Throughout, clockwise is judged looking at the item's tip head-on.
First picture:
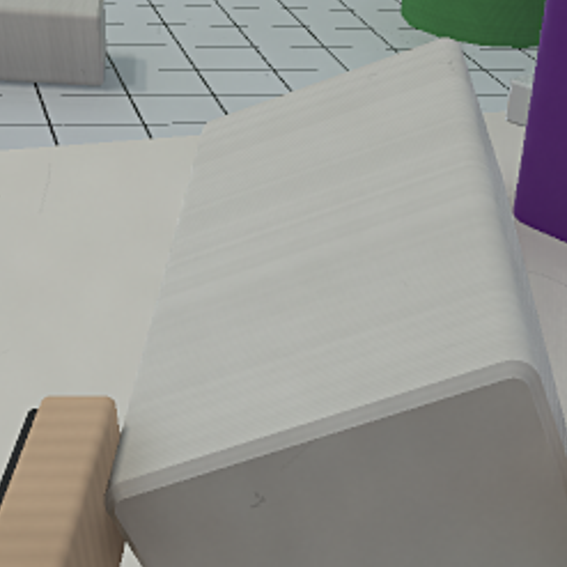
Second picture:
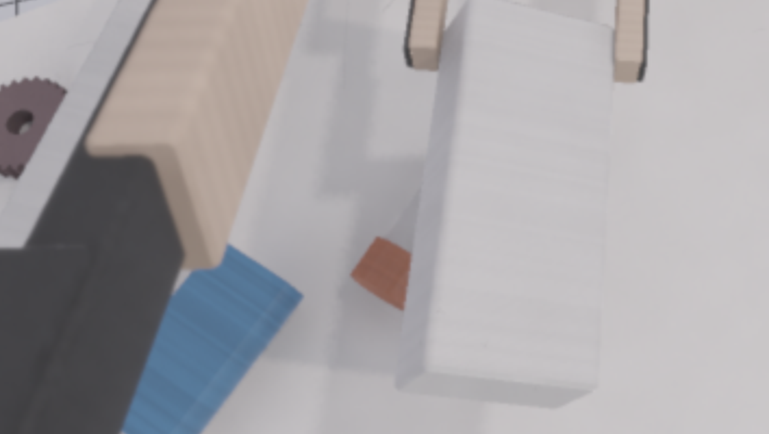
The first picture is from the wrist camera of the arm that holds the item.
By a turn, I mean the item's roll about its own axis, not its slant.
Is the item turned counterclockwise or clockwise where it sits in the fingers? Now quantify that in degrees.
clockwise, 20°
